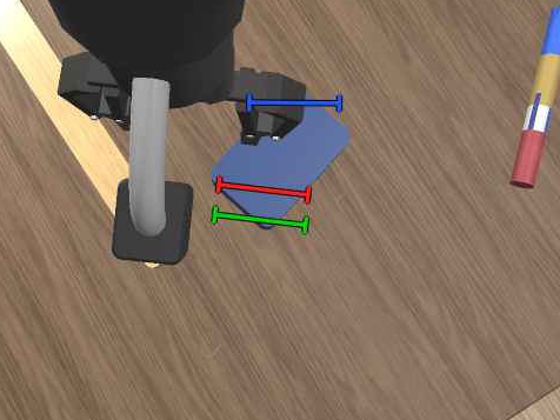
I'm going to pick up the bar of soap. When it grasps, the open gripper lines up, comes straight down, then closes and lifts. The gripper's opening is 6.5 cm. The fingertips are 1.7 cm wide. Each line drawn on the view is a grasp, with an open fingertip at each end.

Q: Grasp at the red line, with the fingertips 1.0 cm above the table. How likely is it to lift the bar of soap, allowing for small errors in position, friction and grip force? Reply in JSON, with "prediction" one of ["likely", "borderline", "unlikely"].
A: {"prediction": "unlikely"}
